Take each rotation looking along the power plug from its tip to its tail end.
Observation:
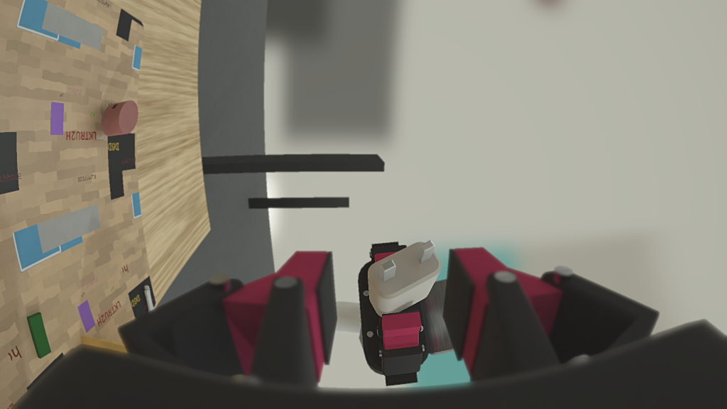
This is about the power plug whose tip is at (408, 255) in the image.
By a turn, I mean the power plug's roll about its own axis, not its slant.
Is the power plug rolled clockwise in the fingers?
No
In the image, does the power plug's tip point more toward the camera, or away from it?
Toward
